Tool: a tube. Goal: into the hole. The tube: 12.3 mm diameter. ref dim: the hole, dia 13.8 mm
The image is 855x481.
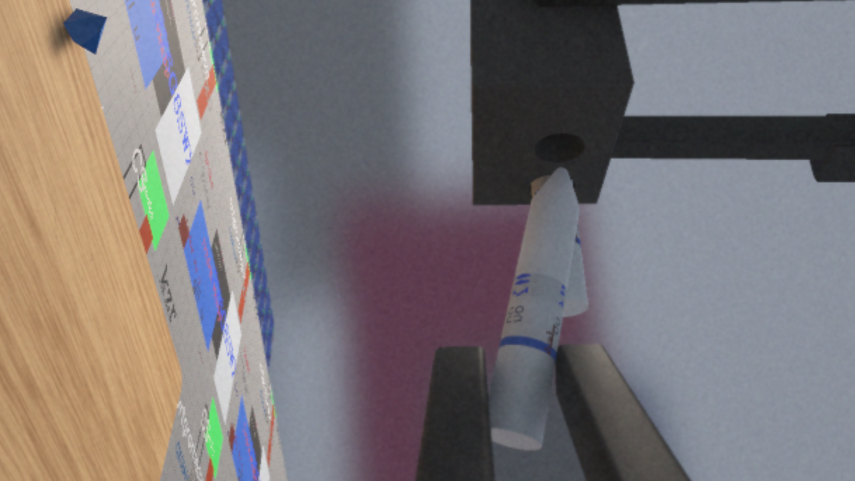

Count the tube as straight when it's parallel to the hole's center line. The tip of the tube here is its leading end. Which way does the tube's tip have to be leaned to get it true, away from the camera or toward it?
Toward

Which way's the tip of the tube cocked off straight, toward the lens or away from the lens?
Away

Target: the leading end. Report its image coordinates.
(561, 171)

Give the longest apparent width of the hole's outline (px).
51 px

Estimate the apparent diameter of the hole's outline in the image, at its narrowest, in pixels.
29 px

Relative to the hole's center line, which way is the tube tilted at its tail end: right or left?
left

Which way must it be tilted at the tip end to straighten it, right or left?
left

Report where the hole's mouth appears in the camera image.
(559, 148)

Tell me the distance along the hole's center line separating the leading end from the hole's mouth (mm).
7.2 mm

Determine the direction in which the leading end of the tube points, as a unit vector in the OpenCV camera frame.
[0.23, -0.75, 0.62]

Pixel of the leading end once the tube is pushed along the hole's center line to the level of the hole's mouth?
(559, 148)
